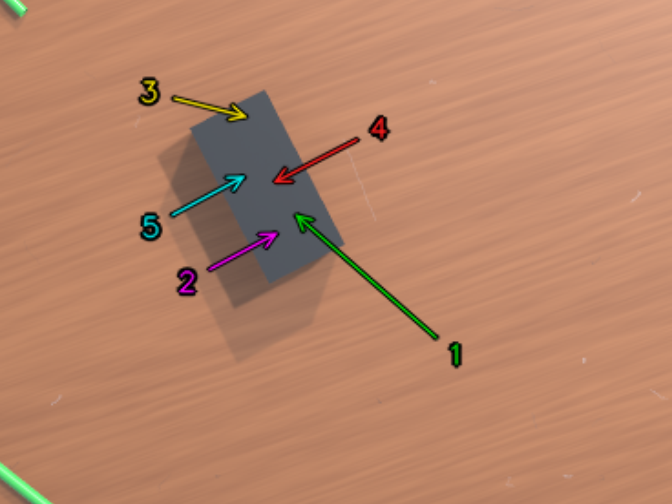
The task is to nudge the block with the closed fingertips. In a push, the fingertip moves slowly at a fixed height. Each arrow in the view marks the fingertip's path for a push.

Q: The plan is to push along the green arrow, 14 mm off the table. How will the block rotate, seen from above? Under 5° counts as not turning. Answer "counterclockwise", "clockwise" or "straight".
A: straight
